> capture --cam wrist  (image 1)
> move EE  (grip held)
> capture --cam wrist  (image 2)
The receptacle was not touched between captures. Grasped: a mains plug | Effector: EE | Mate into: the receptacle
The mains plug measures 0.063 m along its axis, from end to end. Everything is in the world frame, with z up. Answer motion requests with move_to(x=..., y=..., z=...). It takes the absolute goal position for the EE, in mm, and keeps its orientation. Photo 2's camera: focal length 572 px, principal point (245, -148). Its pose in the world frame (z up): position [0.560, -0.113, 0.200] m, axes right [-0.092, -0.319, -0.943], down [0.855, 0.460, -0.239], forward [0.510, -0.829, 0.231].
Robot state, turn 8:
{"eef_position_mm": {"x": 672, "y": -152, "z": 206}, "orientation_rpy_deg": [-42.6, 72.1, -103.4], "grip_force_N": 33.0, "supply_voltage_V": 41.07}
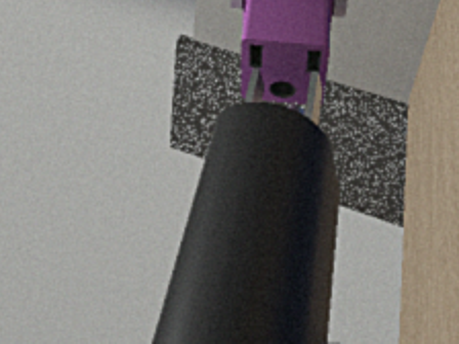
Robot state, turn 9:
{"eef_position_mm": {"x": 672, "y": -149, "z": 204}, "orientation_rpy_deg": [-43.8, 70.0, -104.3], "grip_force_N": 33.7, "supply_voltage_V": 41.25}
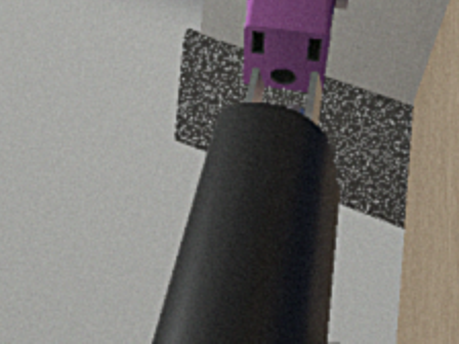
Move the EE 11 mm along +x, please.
move_to(x=683, y=-149, z=204)
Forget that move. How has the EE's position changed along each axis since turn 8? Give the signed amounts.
{"x": 0, "y": 3, "z": -2}
